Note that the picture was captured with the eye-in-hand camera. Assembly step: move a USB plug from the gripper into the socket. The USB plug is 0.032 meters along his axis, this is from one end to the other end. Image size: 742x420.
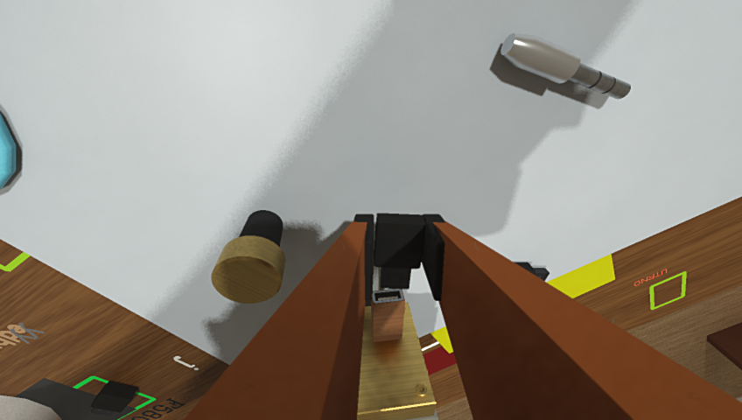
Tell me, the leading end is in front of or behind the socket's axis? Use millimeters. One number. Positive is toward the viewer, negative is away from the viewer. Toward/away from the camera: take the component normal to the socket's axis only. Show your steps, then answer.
Leading end at [394, 285], socket at [387, 295]
Gap along the axis ≈ 16.2 mm
Pushed straight in, it lands at [393, 310]
Its miss has a component of 14.2 px toward the viewer
Scale that way ≈ 1.76 px/mm
Offset = 14.2 / 1.76 = 8.1 mm
Answer: 8.1
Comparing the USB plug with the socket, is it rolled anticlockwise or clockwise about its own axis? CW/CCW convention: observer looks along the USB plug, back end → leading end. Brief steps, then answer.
Across its leading end, its midline runs from [380, 284] to [408, 286]
Matched to the socket, that would run from [380, 286] to [408, 284]
So it's rolled about 8° clockwise
Answer: Clockwise
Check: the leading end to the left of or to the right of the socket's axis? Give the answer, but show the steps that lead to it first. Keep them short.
Leading end at [394, 285], socket at [387, 295]
Gap along the axis ≈ 16.2 mm
Pushed straight in, it lands at [393, 310]
Its miss has a component of 6.0 px to the right
Scale that way ≈ 2.17 px/mm
Offset = 6.0 / 2.17 = 2.8 mm
Answer: Right
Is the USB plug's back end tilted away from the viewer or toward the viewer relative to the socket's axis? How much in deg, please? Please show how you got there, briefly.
Leading end at [394, 285]
30 mm back along its center line: [400, 222]
If it were straight, that would be at [397, 228]
The difference has a component of 5.8 px away from the viewer
At about 1.61 px/mm, that's 5.8 / 1.61 = 3.6 mm
Its back end leans asin(3.6 / 30) = 7° that way, so its leading end points toward the viewer
Answer: 7° away
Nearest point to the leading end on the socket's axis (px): [388, 271]
